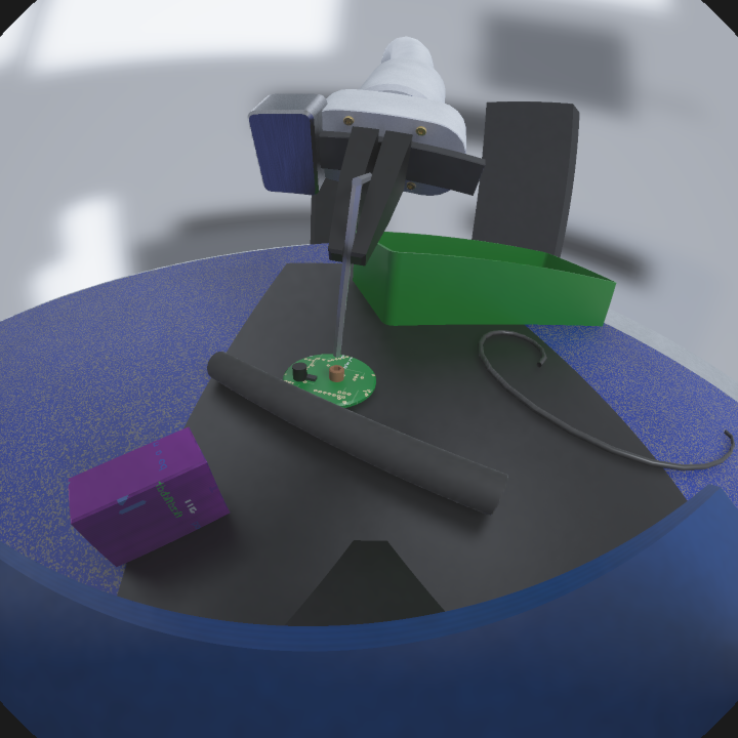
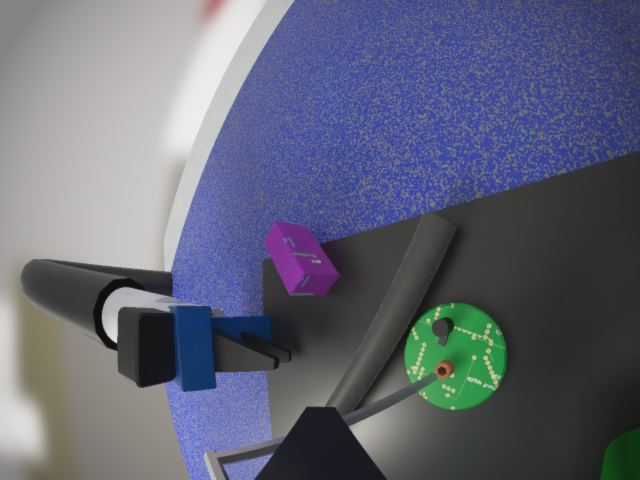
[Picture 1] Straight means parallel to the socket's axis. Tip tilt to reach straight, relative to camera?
9° toward the camera.

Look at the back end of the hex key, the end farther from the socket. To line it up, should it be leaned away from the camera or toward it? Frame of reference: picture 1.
Away

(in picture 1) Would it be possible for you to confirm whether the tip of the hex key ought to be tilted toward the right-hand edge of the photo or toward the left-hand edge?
It ought to be tilted toward the right-hand edge.
